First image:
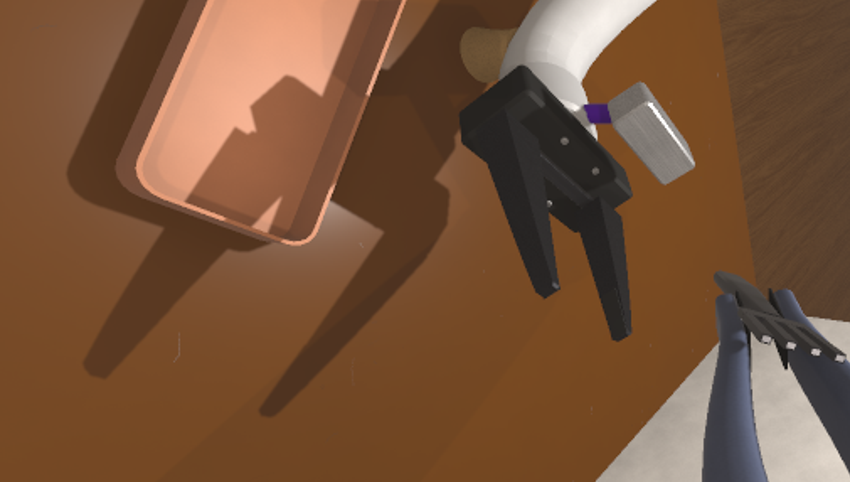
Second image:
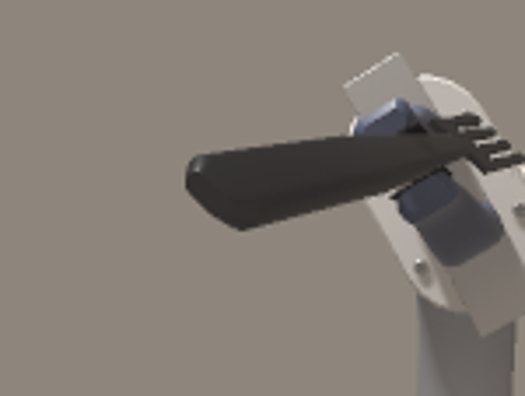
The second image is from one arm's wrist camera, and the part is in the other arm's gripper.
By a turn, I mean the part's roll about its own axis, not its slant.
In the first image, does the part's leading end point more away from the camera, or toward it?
Away

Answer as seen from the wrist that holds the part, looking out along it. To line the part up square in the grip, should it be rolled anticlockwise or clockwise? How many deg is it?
19° anticlockwise
